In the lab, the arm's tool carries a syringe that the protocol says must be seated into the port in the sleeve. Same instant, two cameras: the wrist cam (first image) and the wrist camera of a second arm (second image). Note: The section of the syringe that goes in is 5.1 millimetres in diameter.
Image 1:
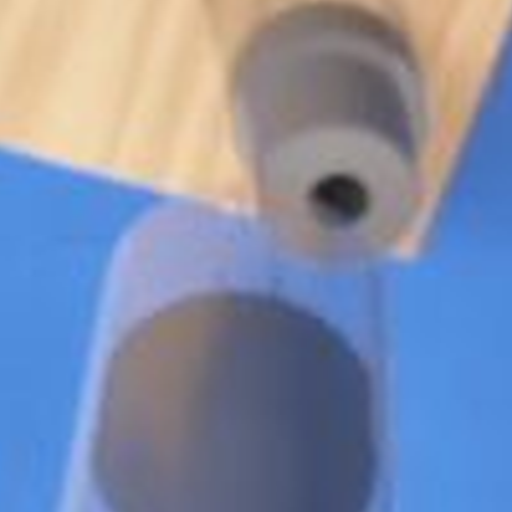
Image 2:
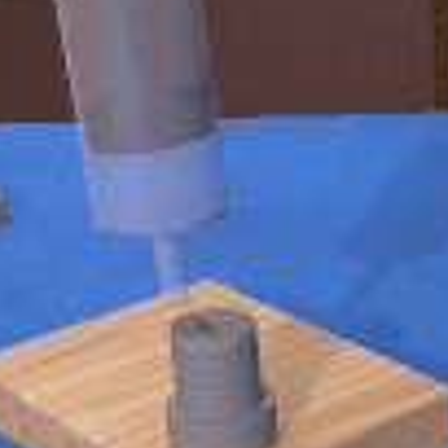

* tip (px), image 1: [253, 202]
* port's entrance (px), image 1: [339, 200]
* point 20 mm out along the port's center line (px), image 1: [357, 333]
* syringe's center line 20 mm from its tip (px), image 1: [242, 336]
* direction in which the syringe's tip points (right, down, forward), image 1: [0.09, -0.36, 0.93]
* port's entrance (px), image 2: [212, 324]
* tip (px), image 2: [178, 305]
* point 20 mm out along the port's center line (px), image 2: [201, 208]
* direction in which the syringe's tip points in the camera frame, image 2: [0.13, 0.93, 0.34]
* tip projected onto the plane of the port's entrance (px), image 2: [179, 314]
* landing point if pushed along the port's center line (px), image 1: [253, 192]
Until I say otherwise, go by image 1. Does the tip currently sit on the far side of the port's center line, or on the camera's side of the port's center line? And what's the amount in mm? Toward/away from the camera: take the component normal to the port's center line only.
1.5 mm to the camera's side
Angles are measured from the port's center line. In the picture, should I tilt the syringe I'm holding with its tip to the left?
Yes
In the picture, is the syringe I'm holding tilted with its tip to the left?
No
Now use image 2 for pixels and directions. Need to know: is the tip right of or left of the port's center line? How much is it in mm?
5.2 mm left
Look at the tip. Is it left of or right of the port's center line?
left
